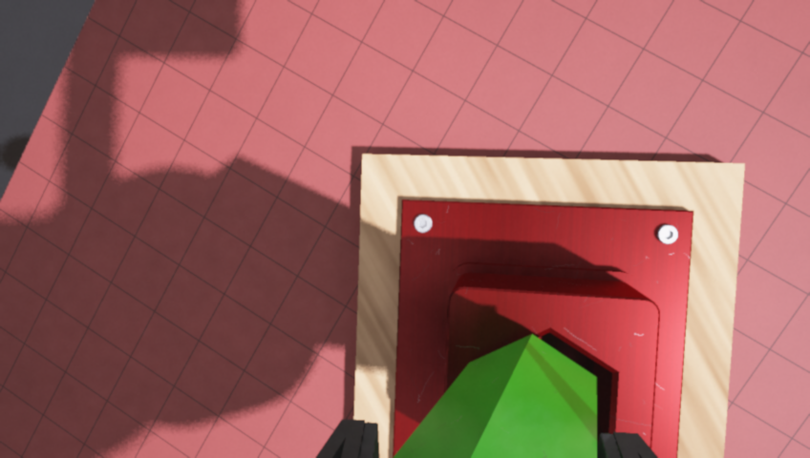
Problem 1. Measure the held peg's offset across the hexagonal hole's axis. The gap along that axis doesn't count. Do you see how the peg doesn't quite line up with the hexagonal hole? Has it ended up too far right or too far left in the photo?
It's ended up too far left.

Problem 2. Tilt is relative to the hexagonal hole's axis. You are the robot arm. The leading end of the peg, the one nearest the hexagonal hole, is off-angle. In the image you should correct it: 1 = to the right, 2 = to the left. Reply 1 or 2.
2

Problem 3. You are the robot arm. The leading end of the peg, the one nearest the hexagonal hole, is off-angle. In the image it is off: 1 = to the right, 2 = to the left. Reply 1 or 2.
1

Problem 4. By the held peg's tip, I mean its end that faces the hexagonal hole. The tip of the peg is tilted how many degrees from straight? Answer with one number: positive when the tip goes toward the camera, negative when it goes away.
-2°

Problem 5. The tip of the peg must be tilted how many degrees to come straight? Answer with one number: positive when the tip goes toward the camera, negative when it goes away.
+2°

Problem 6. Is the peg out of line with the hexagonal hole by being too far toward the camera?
Yes

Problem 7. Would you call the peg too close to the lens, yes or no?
Yes

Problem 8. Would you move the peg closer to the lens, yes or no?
No
